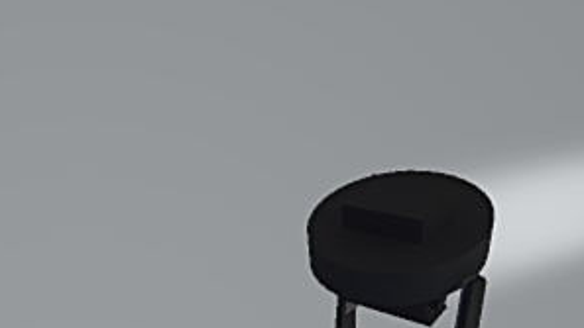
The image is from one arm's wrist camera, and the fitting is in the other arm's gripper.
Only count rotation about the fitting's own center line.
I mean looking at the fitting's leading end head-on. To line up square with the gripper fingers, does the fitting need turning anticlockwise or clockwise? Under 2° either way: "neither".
clockwise
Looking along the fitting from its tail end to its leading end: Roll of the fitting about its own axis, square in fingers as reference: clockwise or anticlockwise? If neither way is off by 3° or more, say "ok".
clockwise
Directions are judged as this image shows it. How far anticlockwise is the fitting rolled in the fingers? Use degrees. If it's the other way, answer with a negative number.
13
